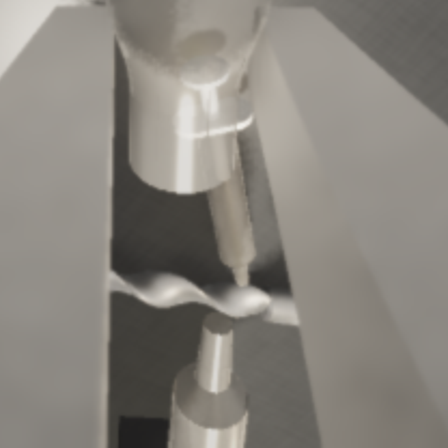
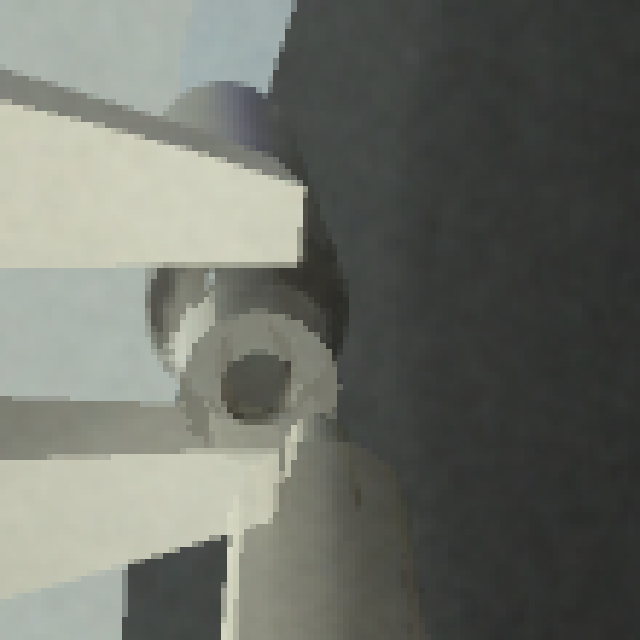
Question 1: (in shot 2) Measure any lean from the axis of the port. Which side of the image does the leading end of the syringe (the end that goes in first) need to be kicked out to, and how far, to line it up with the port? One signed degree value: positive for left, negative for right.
4°
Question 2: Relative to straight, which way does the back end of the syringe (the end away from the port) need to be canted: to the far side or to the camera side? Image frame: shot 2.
Camera side
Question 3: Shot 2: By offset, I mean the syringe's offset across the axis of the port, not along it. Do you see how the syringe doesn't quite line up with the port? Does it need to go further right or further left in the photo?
It needs to go further left.
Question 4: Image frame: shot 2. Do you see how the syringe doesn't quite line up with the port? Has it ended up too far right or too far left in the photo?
It's ended up too far right.
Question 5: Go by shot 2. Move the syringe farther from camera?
Yes
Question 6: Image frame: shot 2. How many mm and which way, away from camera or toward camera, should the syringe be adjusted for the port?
5.4 mm away from the camera.
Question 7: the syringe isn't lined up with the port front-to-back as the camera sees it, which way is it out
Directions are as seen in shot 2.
forward, toward the camera
